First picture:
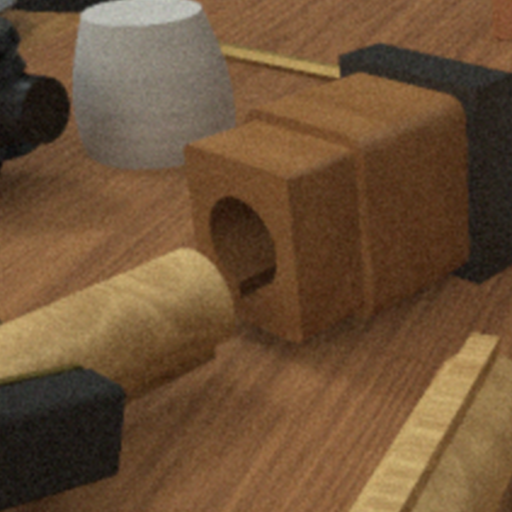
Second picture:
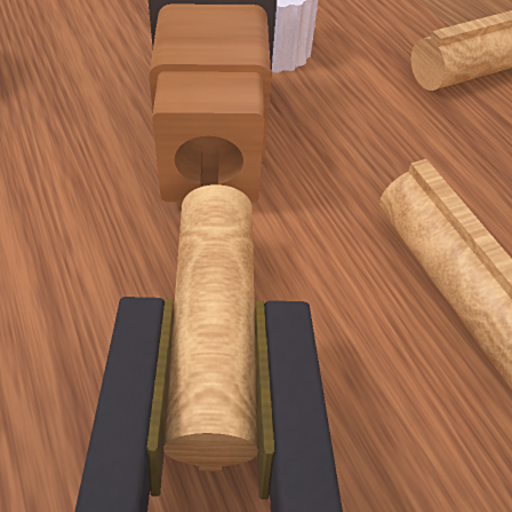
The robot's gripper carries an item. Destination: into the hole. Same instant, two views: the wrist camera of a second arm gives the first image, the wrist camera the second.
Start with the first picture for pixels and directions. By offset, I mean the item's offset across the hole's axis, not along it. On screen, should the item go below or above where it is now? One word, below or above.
above

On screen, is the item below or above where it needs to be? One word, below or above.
below

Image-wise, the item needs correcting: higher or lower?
Higher
